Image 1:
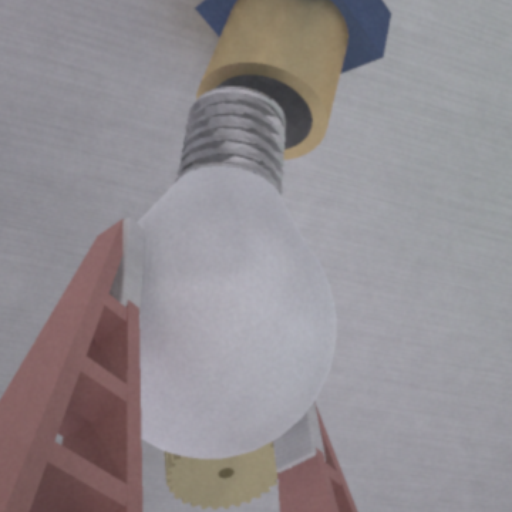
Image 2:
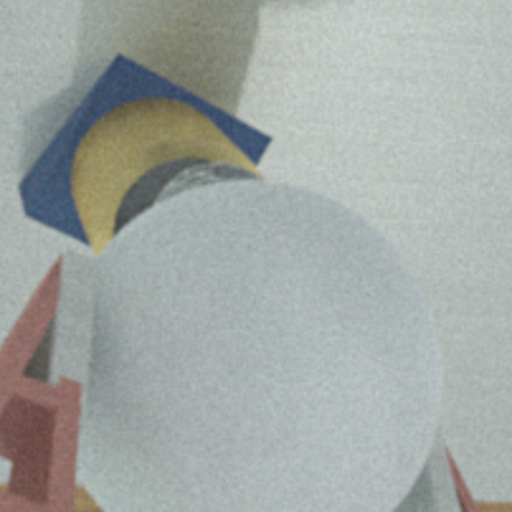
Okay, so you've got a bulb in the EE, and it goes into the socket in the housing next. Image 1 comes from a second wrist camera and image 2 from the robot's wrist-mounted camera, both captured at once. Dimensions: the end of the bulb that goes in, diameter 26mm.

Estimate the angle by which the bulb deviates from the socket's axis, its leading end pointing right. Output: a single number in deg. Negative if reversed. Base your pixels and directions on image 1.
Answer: -9.0

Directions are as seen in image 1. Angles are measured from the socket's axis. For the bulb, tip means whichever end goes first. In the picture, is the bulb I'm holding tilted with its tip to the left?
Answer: Yes

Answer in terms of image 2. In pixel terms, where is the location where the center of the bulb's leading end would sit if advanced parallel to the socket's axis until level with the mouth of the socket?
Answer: x=211, y=219

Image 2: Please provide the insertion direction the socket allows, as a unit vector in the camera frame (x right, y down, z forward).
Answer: [-0.29, -0.23, 0.93]

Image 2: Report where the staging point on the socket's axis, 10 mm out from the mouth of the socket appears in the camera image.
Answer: x=197, y=245

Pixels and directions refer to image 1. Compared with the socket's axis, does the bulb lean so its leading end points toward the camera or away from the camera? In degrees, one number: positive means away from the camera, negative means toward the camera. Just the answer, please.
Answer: -0.4

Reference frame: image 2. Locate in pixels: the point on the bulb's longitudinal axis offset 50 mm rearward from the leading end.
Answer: x=244, y=346

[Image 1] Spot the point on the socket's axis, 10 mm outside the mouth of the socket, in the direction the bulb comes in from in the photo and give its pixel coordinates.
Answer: x=251, y=142

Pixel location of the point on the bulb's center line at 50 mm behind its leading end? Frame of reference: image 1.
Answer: x=214, y=291

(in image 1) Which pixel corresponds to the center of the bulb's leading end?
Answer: x=237, y=118

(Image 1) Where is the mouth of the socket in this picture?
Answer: x=260, y=114

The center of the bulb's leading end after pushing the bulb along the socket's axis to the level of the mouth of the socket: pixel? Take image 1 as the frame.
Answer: x=241, y=109

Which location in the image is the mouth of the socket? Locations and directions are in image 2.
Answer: x=185, y=227

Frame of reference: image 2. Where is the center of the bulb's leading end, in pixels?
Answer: x=215, y=224

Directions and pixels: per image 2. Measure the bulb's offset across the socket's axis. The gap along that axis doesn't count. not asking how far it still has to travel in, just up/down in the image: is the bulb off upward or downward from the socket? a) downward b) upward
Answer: b

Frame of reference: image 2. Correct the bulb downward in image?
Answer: Yes

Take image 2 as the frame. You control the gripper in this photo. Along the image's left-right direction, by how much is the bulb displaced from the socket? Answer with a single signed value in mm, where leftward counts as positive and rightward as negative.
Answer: -5.1 mm
